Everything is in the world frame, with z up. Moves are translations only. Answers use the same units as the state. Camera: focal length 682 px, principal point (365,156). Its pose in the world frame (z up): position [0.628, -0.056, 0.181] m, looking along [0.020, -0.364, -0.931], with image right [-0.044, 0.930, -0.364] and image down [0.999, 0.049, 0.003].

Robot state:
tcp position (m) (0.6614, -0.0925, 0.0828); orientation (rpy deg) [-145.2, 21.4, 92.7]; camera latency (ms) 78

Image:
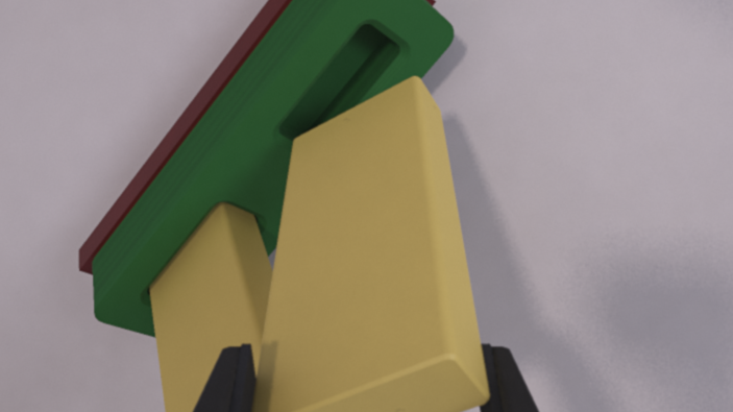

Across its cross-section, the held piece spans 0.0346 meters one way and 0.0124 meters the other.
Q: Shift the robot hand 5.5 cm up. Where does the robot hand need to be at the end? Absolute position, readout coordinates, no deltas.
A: (0.6614, -0.0925, 0.1378)
